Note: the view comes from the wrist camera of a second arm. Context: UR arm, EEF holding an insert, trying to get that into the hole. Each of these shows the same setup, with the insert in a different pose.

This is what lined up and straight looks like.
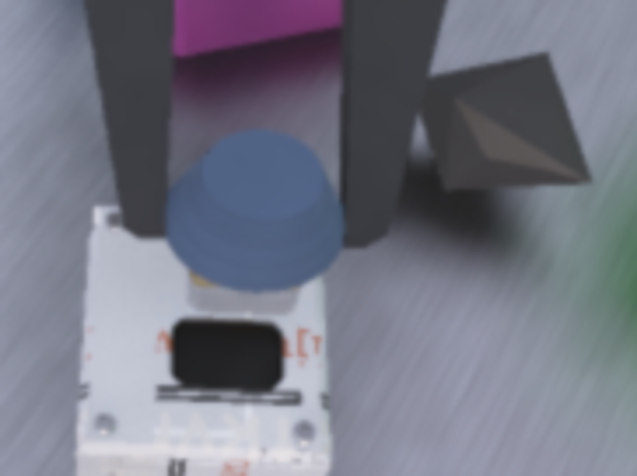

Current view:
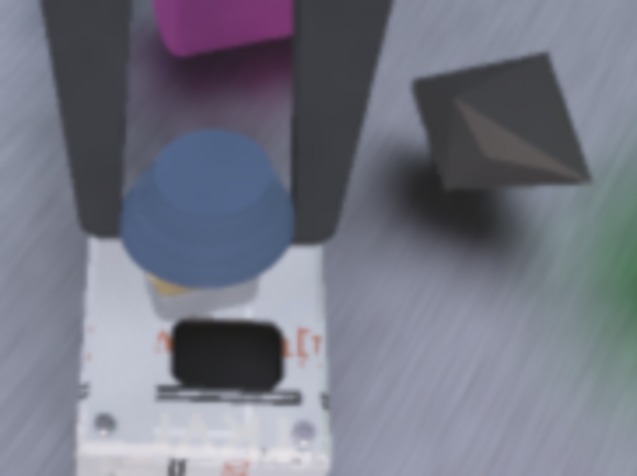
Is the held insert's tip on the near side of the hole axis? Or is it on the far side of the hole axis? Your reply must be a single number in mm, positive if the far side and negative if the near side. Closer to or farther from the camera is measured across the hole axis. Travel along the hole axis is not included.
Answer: +1
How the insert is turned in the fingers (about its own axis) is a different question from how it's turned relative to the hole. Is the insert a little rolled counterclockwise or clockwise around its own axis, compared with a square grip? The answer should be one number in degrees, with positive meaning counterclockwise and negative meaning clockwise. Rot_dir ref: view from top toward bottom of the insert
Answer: +17
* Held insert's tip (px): [199, 286]
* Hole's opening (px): [227, 352]
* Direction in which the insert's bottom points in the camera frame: [-0.02, 0.52, 0.85]

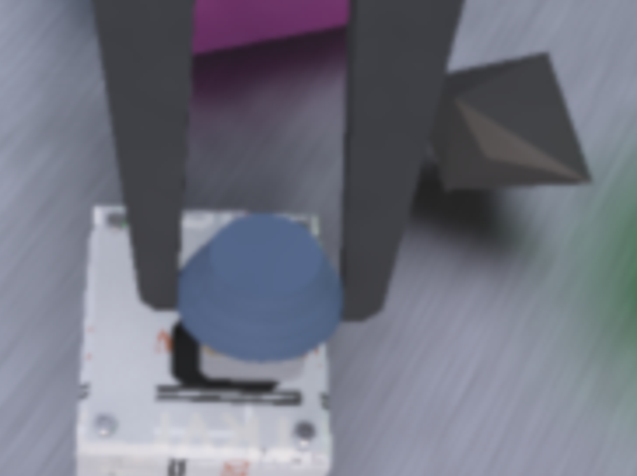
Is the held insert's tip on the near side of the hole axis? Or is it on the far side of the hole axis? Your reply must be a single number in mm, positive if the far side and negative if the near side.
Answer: -3
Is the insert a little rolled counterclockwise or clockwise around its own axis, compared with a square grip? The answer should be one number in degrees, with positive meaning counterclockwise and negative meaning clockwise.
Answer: +1
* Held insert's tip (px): [251, 353]
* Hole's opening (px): [227, 352]
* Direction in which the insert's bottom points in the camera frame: [0.01, 0.52, 0.85]

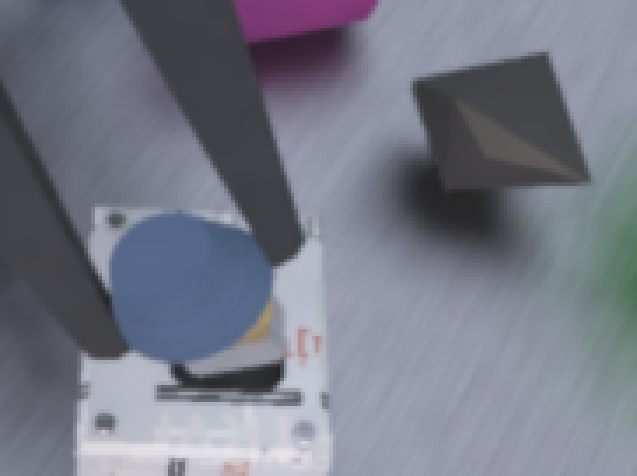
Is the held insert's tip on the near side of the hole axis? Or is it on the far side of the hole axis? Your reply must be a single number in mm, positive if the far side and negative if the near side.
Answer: -4
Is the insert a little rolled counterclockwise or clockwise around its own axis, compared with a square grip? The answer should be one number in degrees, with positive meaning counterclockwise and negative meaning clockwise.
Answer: -21
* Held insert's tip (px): [238, 341]
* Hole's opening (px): [227, 352]
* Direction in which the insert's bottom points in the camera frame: [0.43, 0.44, 0.79]

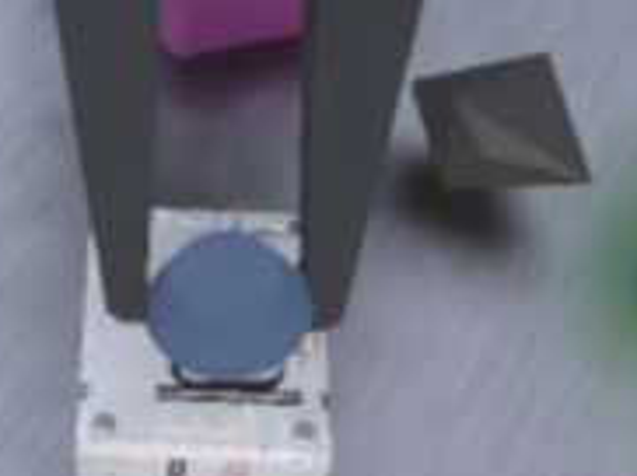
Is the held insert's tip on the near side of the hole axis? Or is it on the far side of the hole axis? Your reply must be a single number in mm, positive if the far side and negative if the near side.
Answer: -3
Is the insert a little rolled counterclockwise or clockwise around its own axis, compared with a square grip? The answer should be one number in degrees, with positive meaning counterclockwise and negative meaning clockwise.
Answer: +1
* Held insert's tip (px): [230, 352]
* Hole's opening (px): [227, 352]
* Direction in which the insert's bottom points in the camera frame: [0.08, 0.43, 0.90]

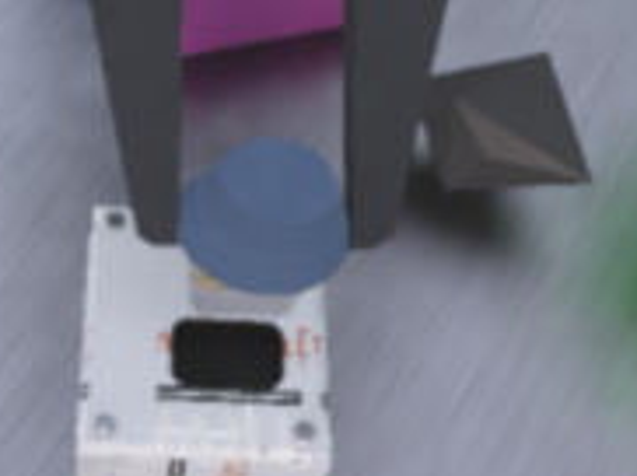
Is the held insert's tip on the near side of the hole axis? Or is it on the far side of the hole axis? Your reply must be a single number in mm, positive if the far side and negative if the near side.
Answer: +3
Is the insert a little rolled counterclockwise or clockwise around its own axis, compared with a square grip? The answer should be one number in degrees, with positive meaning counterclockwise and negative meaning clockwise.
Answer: 0
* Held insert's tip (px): [238, 288]
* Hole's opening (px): [227, 352]
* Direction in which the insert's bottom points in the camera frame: [-0.12, 0.49, 0.87]

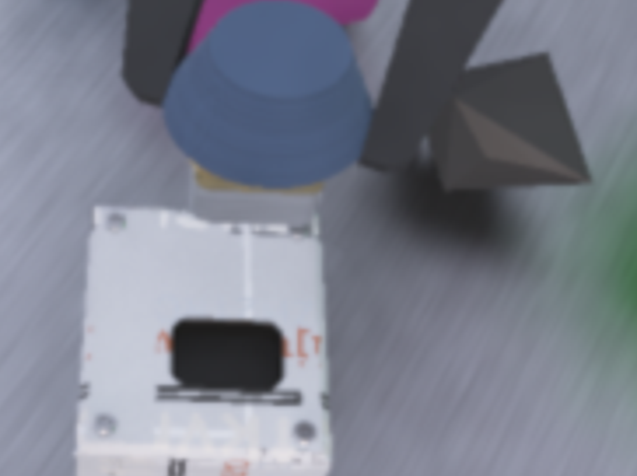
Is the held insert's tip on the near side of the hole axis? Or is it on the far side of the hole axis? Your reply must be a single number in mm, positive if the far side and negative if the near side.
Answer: 0
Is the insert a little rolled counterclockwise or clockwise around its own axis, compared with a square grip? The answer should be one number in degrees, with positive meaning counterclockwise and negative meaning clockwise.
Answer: +17
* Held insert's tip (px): [252, 194]
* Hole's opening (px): [227, 352]
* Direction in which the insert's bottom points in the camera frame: [-0.03, 0.49, 0.87]

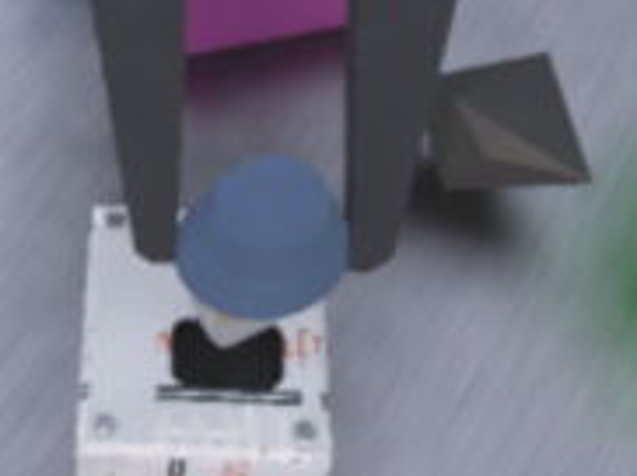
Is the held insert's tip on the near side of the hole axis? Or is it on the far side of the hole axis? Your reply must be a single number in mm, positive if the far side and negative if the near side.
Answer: -1
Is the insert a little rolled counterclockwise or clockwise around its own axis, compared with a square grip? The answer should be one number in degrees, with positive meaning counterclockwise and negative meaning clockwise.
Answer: +31
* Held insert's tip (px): [248, 302]
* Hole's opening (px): [227, 352]
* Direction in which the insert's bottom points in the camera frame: [-0.03, 0.45, 0.89]
